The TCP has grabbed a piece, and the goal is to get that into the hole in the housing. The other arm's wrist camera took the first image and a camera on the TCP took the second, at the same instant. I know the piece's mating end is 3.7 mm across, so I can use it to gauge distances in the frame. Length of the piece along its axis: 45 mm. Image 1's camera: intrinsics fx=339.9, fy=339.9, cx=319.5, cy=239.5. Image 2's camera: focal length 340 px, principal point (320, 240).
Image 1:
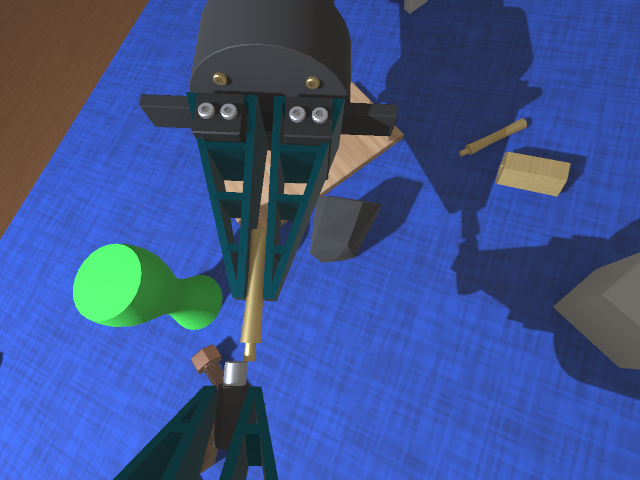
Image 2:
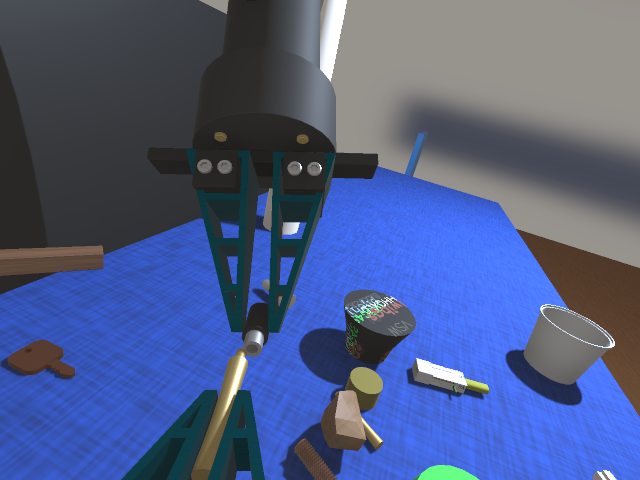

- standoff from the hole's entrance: 0 mm
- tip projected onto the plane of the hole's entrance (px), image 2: (241, 351)

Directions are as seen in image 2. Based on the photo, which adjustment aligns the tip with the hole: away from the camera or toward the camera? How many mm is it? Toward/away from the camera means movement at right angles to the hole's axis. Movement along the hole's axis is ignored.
2 mm toward

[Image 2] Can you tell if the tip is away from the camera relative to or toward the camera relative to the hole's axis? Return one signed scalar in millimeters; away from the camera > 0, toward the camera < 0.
2
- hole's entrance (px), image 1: (236, 361)
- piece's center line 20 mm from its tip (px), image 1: (254, 300)
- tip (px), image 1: (249, 361)
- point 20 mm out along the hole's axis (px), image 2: (241, 391)
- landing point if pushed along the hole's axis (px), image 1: (249, 361)
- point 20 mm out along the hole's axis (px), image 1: (241, 300)
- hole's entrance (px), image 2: (252, 349)
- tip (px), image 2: (241, 351)

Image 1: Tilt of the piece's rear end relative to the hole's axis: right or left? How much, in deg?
1° right

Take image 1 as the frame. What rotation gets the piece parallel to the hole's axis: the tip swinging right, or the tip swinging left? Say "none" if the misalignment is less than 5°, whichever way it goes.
none
